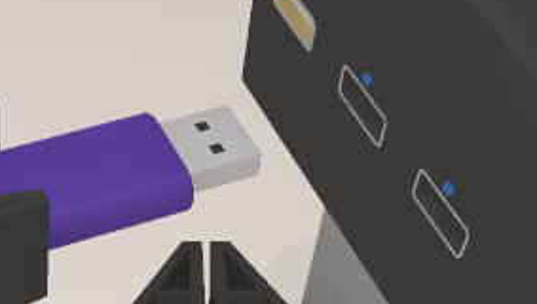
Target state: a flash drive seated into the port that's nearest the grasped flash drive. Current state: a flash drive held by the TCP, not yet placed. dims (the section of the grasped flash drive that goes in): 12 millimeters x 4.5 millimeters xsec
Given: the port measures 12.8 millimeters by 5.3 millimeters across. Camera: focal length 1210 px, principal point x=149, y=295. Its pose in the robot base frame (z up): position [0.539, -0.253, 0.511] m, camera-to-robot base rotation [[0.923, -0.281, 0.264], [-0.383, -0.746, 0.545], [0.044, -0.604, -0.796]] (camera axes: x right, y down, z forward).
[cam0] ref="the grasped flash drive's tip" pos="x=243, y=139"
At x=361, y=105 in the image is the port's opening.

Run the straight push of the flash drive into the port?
No. Roll the flash drive 5 degrees clockwise, as seen from its rear end. Then slide it straight in.

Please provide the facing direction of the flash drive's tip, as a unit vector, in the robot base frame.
[1.00, 0.00, 0.01]

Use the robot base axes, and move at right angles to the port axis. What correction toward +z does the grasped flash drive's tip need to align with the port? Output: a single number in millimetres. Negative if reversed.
0.1

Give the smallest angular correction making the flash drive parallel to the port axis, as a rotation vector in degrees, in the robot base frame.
[0, 0, 0]

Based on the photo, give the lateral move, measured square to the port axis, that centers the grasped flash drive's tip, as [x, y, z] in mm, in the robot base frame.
[0.0, 0.2, 0.1]
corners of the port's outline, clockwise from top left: x=345, y=66, x=385, y=120, x=378, y=145, x=339, y=91
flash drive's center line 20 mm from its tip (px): x=120, y=173
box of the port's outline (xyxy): [339, 66, 385, 145]
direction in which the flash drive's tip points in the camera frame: [0.92, -0.28, 0.26]
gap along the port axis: 20.5 mm
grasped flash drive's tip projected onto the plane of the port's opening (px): x=362, y=106
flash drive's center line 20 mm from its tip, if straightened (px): x=120, y=173
